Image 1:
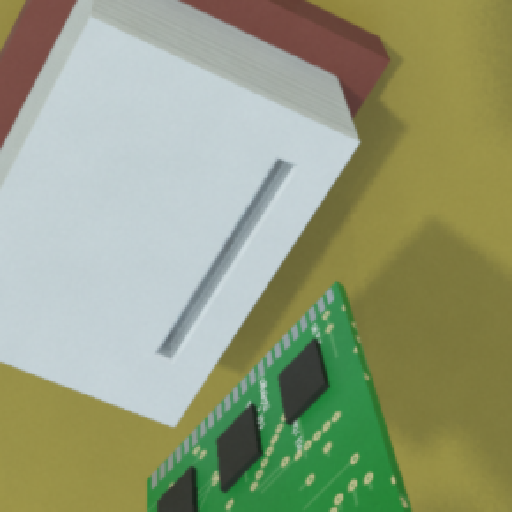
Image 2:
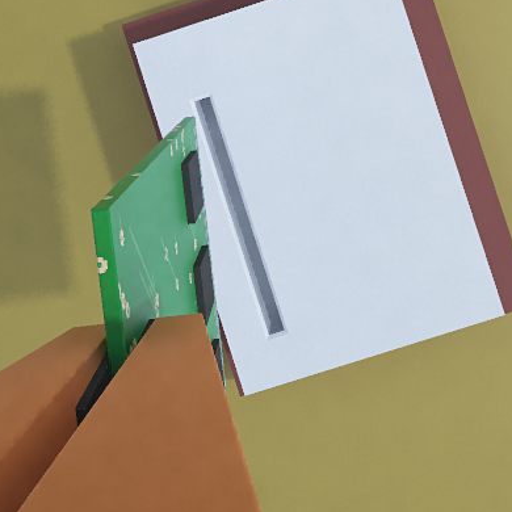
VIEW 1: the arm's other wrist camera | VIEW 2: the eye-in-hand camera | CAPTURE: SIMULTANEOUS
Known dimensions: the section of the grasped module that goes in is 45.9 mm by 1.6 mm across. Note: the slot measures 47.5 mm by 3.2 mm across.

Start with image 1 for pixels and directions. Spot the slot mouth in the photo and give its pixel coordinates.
(223, 264)
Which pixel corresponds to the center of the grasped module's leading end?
(242, 385)
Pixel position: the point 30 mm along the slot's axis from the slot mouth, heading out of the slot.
(233, 368)
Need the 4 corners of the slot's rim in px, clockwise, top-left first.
(278, 160), (294, 167), (171, 361), (157, 355)
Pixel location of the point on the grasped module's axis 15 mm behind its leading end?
(249, 443)
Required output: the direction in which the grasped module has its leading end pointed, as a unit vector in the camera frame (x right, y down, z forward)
[-0.04, -0.33, 0.94]
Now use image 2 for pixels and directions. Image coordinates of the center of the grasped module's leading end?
(206, 261)
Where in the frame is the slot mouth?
(238, 215)
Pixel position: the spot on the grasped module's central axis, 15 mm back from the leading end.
(196, 290)
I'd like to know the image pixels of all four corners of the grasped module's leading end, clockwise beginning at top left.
(185, 119), (195, 118), (227, 401), (217, 402)
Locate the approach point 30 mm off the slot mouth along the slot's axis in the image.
(211, 244)
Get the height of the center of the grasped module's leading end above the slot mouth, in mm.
35.6
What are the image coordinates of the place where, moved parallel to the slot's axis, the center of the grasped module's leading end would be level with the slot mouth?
(239, 224)
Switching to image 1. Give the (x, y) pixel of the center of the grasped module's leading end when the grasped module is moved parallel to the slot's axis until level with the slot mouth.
(228, 259)
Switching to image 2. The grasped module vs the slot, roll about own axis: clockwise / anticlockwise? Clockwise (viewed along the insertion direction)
clockwise
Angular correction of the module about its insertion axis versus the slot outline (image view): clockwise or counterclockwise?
counterclockwise
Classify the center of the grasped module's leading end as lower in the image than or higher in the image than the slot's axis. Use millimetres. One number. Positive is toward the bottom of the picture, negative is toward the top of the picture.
1.6
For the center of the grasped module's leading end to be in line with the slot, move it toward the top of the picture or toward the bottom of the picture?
up
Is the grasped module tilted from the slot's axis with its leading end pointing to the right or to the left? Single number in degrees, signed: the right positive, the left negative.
-5
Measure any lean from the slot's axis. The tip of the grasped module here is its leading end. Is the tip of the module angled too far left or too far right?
Too far left
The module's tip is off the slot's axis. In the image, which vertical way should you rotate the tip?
Down
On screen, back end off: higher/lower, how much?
Lower, 4°
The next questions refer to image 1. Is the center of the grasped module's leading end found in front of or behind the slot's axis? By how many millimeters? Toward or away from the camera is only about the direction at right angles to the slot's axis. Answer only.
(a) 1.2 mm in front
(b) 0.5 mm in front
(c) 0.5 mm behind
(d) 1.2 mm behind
a
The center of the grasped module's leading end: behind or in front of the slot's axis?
in front
